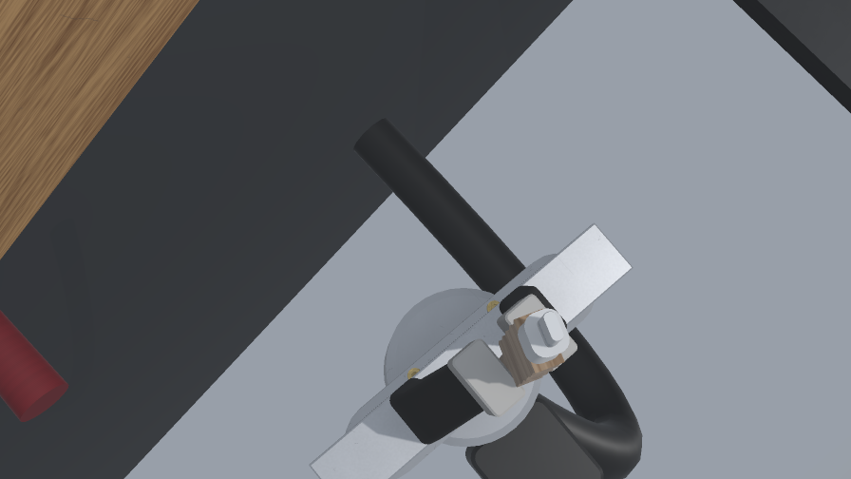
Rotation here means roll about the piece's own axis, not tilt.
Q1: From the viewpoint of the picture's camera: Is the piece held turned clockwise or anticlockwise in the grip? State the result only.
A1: Clockwise

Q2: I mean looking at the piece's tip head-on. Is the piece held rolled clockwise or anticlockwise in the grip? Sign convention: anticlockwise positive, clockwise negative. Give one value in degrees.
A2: -19

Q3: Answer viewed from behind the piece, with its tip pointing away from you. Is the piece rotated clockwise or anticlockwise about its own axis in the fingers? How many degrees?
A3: Anticlockwise, 19°

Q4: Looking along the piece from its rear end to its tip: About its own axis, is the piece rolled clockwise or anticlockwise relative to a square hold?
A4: Anticlockwise
